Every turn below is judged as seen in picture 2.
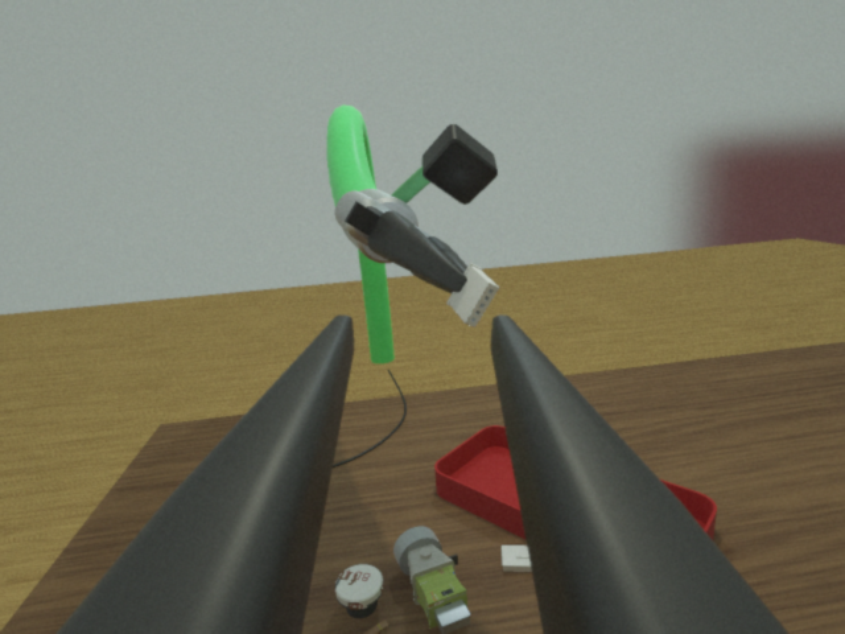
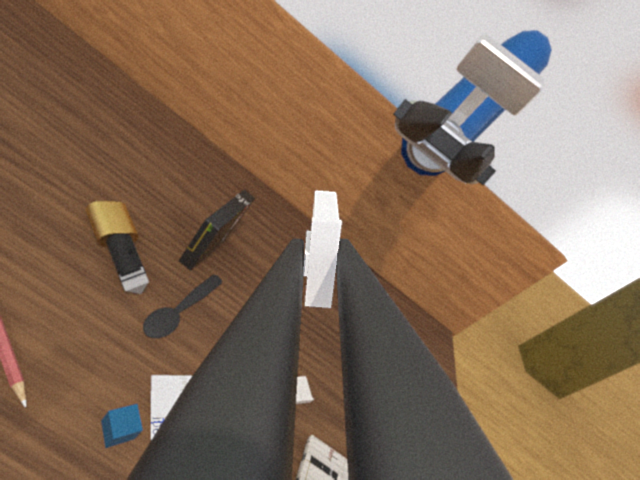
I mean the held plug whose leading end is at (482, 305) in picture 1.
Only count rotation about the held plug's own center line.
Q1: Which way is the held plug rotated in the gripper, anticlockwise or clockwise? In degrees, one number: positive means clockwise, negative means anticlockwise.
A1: 5

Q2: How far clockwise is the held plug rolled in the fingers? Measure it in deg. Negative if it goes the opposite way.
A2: 5
